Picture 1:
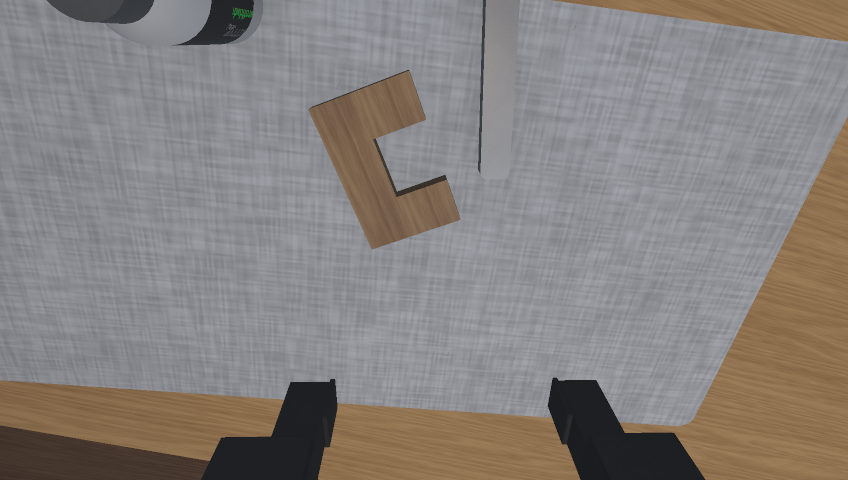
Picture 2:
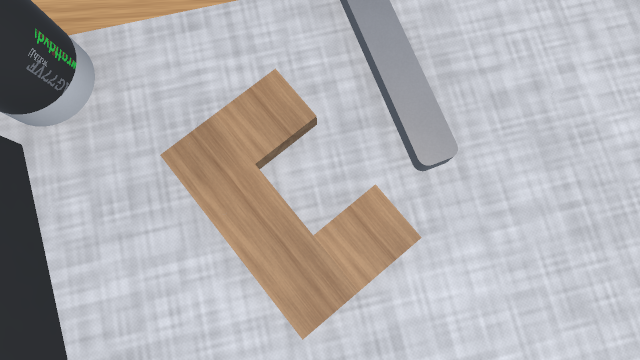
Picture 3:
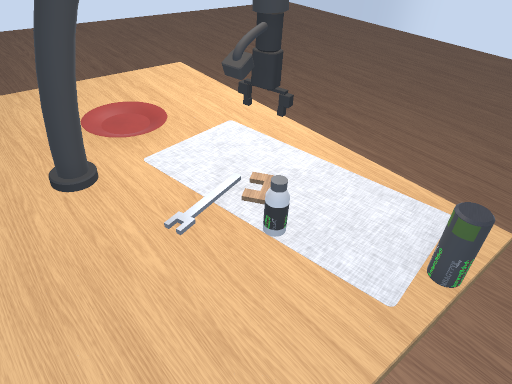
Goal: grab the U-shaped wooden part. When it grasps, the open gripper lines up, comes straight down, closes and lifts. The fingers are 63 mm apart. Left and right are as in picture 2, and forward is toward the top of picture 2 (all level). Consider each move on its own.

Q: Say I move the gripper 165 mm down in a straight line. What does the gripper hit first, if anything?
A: The U-shaped wooden part

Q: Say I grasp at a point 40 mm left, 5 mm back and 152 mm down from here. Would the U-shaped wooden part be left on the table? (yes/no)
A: yes

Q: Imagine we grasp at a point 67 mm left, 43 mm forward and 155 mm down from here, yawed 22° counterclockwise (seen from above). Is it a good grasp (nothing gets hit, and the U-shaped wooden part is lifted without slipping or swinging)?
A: No.

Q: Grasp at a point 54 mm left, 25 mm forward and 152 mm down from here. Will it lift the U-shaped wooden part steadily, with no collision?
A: Yes.

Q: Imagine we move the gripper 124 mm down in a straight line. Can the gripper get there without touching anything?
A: Yes
